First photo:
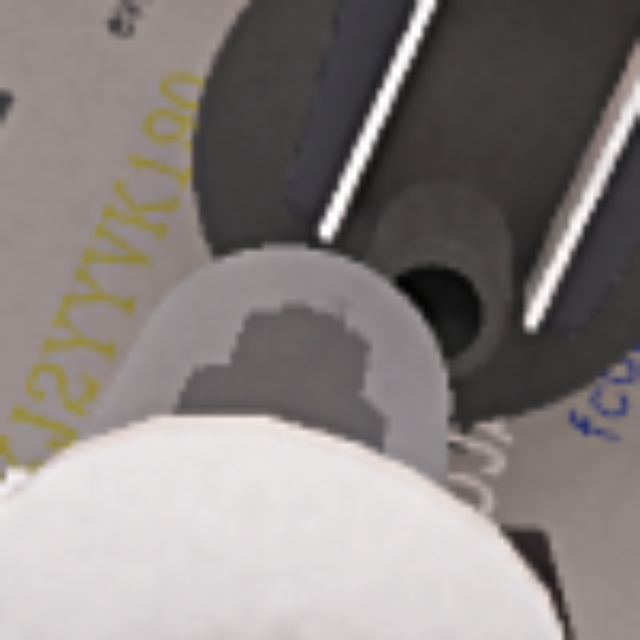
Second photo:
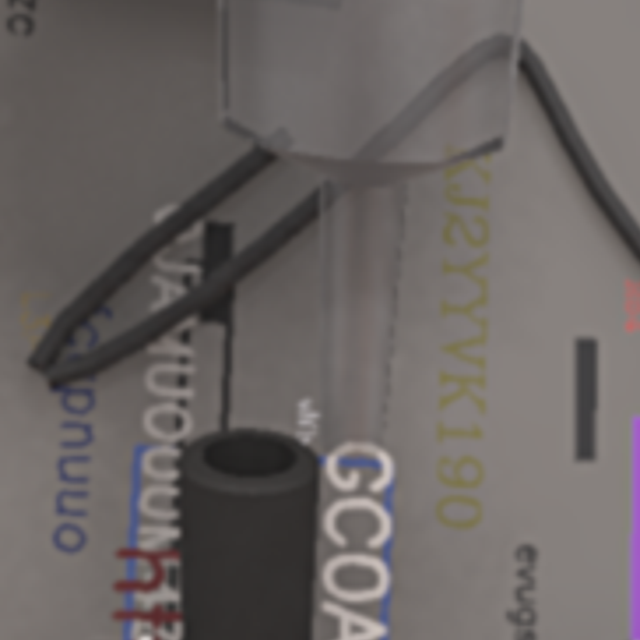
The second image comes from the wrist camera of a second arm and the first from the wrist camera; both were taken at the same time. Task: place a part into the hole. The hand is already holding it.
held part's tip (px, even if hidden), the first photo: (316, 306)
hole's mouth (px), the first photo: (432, 313)
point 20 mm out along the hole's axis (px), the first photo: (419, 399)
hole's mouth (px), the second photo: (249, 455)
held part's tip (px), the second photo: (352, 445)
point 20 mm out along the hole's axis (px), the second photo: (253, 164)
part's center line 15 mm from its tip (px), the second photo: (361, 239)
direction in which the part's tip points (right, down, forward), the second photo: [-0.08, 0.84, 0.53]
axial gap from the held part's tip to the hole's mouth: 0 mm
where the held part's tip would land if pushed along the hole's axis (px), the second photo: (351, 447)
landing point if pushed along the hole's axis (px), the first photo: (317, 306)
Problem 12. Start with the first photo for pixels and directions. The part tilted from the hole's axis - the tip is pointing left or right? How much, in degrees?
1 degree left
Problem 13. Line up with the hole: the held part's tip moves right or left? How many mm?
8 mm right
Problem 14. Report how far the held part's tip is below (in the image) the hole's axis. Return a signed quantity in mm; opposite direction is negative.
-1
